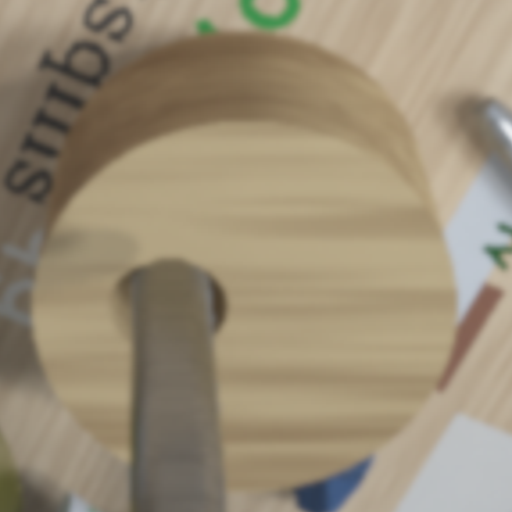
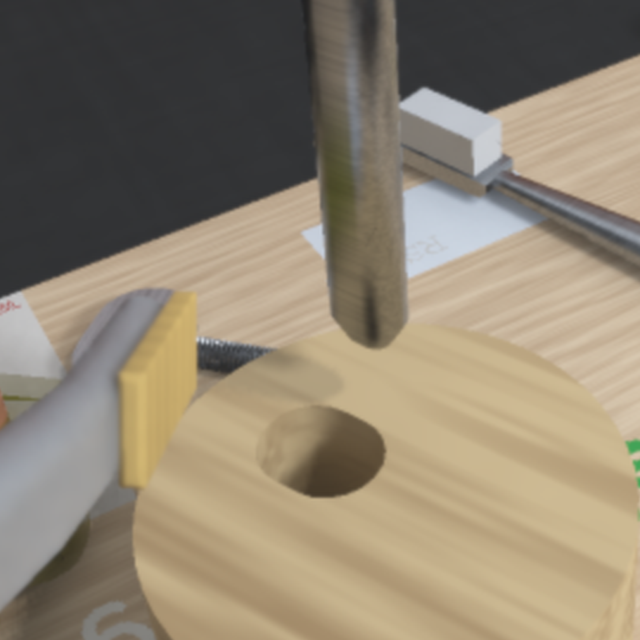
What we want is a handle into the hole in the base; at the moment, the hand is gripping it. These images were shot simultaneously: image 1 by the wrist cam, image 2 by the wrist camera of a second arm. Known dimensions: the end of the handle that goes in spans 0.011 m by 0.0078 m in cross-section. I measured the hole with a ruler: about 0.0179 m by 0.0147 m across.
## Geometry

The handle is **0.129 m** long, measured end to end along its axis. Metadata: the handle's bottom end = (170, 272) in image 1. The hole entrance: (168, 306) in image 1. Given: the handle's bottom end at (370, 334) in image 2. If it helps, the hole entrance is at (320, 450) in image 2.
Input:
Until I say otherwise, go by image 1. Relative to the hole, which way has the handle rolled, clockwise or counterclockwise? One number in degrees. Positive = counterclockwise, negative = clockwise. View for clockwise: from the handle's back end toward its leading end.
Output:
0

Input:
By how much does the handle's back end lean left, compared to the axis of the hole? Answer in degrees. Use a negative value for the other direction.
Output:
-2

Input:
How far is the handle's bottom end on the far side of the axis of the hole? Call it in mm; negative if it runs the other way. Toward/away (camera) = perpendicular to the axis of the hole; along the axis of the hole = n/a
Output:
-12.2

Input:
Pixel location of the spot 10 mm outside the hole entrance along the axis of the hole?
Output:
(166, 342)

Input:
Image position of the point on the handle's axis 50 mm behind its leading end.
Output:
(177, 490)

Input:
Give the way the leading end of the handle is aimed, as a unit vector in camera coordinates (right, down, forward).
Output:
[-0.03, -0.37, 0.93]

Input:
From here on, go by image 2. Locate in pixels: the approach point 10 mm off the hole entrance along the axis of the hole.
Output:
(312, 395)

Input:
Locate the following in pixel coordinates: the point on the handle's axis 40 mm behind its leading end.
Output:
(353, 83)

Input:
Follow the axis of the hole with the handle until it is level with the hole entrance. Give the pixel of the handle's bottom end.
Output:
(377, 395)

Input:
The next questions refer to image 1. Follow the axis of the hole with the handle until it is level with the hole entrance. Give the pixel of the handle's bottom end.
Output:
(171, 234)

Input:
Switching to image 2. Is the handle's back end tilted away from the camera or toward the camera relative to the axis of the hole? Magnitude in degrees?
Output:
toward, 1°

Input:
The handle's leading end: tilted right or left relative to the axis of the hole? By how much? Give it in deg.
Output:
left, 1°

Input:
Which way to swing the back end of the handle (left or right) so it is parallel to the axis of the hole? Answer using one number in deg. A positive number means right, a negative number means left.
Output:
-1
